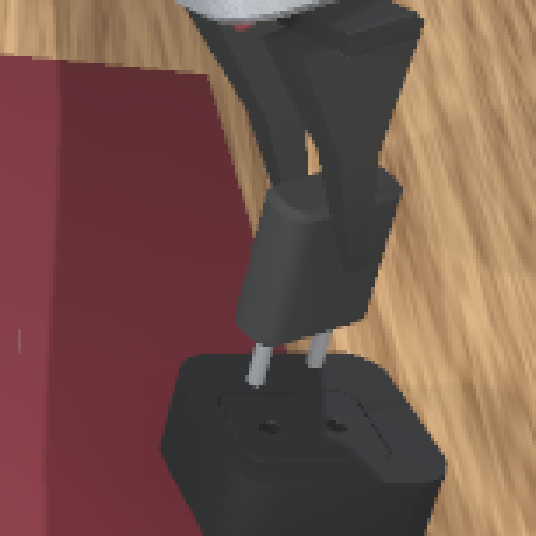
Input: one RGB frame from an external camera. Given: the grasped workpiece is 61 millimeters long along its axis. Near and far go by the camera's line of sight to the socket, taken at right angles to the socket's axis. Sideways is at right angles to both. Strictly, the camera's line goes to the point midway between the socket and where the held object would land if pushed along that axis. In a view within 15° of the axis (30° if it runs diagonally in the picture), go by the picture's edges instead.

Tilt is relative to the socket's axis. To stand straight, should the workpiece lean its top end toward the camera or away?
away

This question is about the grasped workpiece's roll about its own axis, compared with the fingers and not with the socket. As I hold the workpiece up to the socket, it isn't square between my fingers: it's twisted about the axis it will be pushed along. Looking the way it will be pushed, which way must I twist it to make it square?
Clockwise

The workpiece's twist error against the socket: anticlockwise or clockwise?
The twist error is anticlockwise.

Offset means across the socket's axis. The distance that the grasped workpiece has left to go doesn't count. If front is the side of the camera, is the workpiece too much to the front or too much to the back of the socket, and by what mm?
Too much to the front, 8.3 mm.

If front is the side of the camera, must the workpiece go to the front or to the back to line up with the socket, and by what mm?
To the back, 8.3 mm.

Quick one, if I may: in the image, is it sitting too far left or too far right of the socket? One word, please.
left

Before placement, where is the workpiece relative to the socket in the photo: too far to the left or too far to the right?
It's too far to the left.
